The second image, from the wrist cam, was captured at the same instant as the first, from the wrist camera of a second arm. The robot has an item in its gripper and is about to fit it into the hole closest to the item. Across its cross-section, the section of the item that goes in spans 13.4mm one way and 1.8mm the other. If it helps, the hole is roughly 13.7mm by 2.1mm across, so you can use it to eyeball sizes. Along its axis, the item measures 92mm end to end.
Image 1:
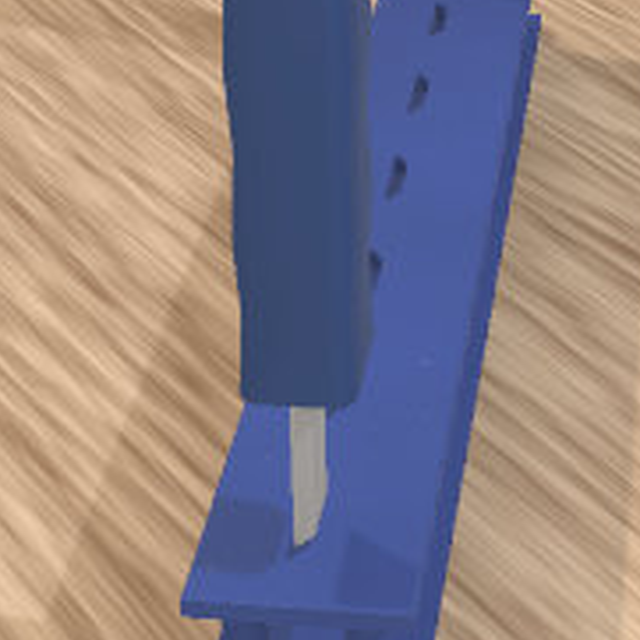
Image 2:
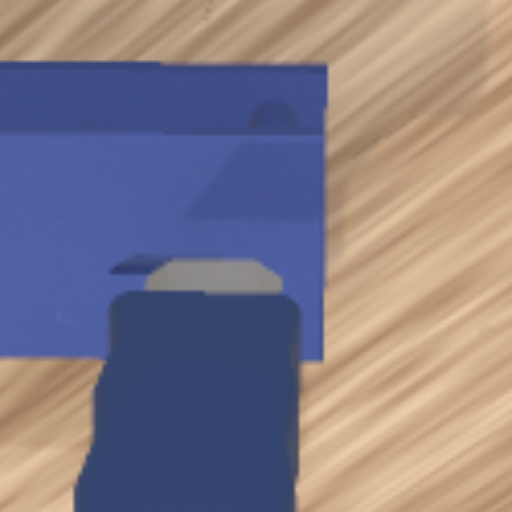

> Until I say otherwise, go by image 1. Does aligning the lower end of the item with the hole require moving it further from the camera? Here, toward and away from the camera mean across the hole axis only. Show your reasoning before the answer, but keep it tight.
Image 1: tip at (312, 512), hole at (305, 522)
Image 2: tip at (214, 268), hole at (176, 264)
Let g be the gap along the axis, d the offset away from image 1's camera, and s the offset to the right in image 1
s ≈ 0.8 mm
In image 1 it looks 1.0 mm out along the axis: 0.83 g + 0.56 d = 1.0
In image 2 it looks 3.8 mm across the axis (right is positive): -0.95 d - 0.32 s = 3.8
Solving: g = 4.1 mm, d = -4.3 mm
Answer: yes
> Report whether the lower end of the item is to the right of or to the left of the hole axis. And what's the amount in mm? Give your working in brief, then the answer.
Tip at (312, 512), hole at (305, 522)
Gap along the axis ≈ 4.1 mm
Pushed straight in, it lands at (313, 544)
Its miss has a component of 7.6 px to the right
Scale that way ≈ 9.37 px/mm
Offset = 7.6 / 9.37 = 0.8 mm
Answer: 0.8 mm right
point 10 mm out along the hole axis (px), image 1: (302, 442)
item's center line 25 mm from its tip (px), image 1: (306, 298)
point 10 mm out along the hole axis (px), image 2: (170, 307)
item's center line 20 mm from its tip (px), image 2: (204, 359)
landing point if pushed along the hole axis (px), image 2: (216, 251)
